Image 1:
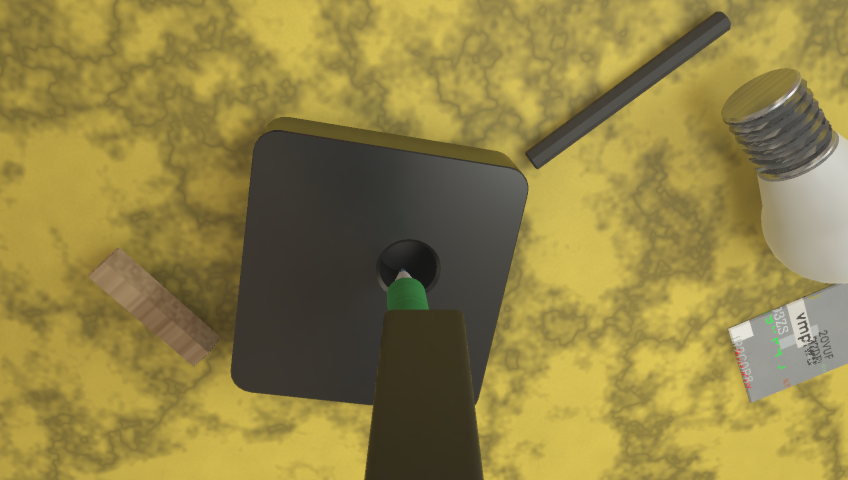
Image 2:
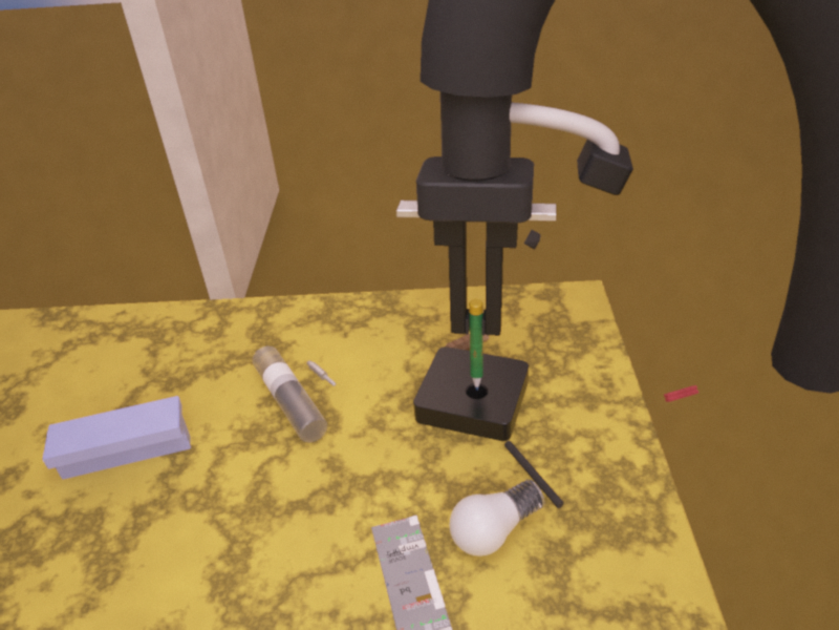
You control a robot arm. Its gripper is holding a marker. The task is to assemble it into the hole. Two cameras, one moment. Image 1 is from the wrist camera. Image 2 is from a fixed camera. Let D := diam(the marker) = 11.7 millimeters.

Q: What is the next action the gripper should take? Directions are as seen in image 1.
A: It's lined up and straight, so slide it straight in.
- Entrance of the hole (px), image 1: (408,269)
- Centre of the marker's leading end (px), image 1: (402,270)
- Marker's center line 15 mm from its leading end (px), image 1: (405,289)
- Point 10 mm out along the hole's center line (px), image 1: (410,282)
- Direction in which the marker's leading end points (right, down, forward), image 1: [-0.09, -0.35, 0.93]
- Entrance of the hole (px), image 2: (476,391)
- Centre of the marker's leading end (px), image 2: (476,389)
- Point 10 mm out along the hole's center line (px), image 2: (476,383)
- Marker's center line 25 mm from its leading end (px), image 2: (476,369)
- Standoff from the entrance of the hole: 0 mm
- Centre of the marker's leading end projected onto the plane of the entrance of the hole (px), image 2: (476,389)
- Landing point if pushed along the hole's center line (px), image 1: (402,270)
